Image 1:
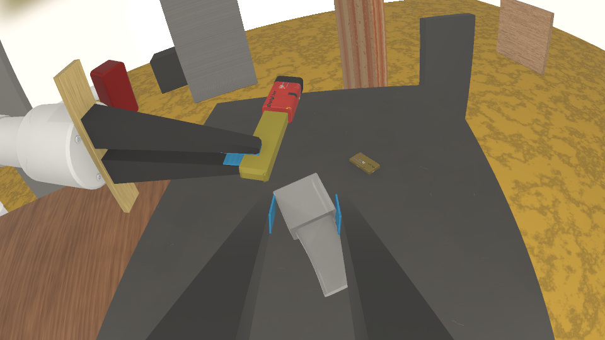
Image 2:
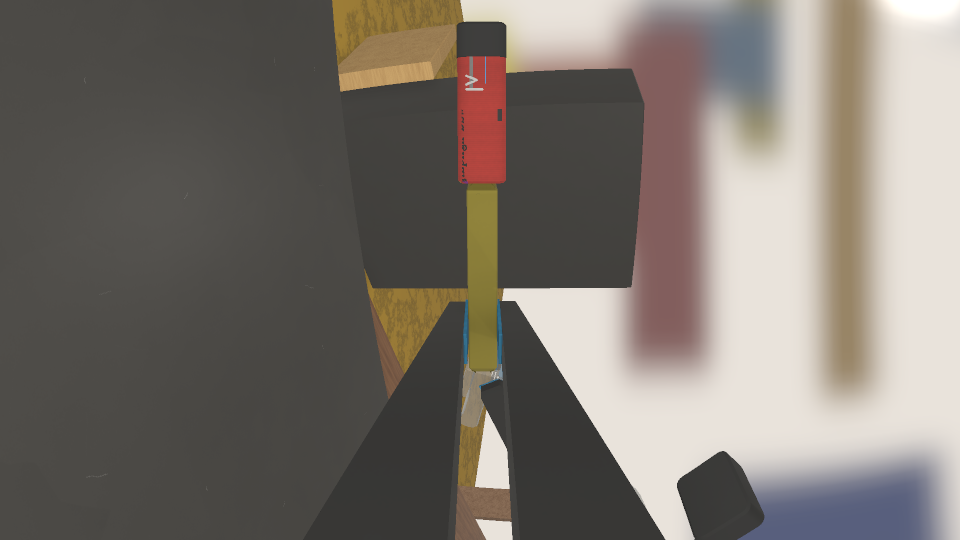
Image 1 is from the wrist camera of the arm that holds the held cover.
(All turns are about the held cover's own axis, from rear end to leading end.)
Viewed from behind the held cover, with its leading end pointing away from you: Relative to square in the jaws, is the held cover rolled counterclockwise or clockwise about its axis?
counterclockwise
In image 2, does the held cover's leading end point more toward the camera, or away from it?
toward
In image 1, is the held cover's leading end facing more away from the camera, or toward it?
away
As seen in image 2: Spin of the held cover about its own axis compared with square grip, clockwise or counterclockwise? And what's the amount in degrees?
8.6 deg clockwise
